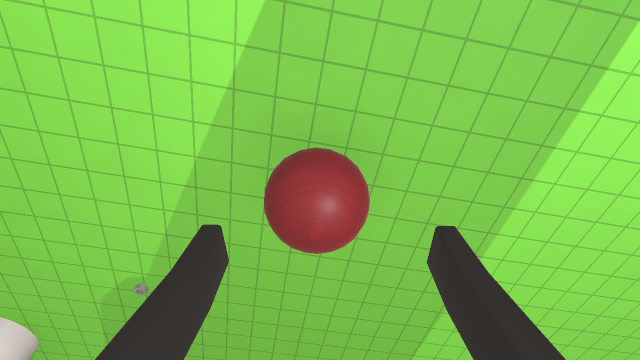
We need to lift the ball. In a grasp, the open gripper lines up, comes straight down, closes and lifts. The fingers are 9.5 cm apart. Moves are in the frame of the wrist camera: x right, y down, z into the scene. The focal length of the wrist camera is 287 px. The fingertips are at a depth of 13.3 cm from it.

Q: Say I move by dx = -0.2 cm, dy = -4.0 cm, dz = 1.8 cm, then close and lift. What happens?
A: It slips out as the fingers close.

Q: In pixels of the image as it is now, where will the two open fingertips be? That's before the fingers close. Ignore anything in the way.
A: (232, 162) and (414, 162)

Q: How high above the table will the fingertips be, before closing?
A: 3.9 cm
